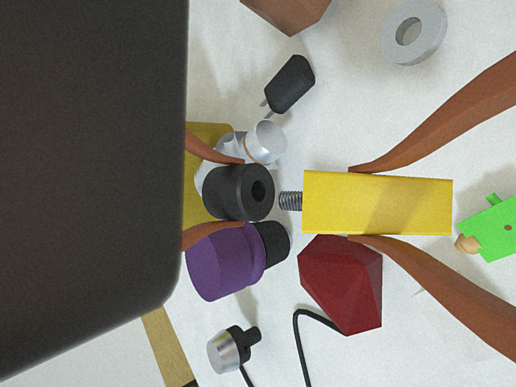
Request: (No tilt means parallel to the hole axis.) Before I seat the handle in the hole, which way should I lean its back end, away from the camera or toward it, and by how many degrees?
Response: Toward the camera, by 10 degrees.
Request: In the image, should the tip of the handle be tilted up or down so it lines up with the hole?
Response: down
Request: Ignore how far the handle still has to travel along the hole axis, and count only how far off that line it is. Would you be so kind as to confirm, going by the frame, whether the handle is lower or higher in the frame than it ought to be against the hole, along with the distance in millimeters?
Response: Lower, 4.9 mm
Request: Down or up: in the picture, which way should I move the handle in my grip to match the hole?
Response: up
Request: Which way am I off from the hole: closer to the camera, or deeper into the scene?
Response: Deeper into the scene.
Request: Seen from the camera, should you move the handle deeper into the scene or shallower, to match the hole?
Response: Shallower
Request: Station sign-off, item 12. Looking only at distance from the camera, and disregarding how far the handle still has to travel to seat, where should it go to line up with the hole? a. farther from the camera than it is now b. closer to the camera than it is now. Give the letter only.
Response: b
